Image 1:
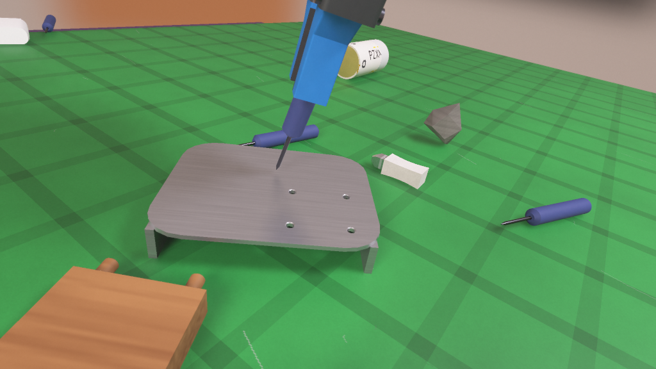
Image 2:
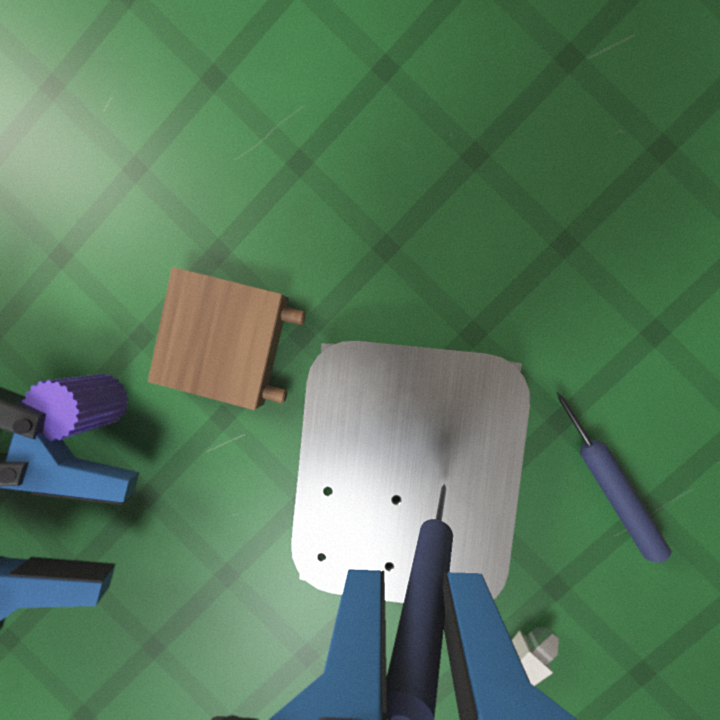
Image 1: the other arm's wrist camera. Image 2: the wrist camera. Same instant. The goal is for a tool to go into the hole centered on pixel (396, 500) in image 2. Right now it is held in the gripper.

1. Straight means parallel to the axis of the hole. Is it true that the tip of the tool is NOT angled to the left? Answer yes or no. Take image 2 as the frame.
yes
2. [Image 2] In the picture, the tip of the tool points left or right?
right
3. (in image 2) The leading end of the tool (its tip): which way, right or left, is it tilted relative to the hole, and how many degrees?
Right, 16°
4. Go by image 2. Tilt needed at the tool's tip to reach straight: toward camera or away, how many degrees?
Away, 9°
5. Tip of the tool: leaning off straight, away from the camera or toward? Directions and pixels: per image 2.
Toward
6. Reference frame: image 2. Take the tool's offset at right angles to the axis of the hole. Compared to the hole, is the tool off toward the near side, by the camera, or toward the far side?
Toward the near side, 2.9 mm.
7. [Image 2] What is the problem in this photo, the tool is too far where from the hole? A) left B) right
B
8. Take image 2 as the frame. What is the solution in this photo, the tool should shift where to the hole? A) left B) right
A
